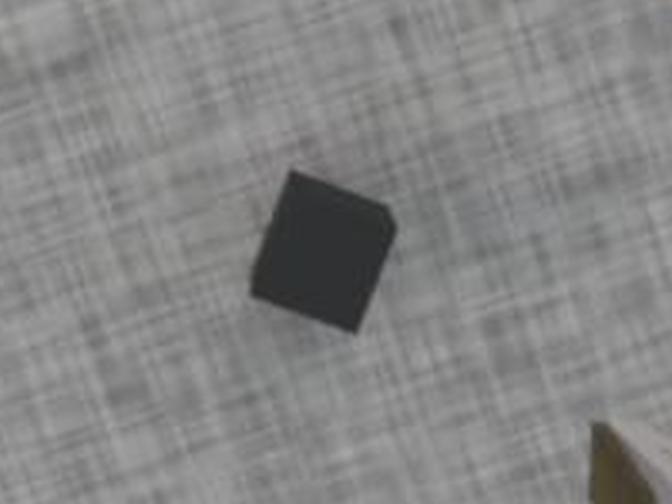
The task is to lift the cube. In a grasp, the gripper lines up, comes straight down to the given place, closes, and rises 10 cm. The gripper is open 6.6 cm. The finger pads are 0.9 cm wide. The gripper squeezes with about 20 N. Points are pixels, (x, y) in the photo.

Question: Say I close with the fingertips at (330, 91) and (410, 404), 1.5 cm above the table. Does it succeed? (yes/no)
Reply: no
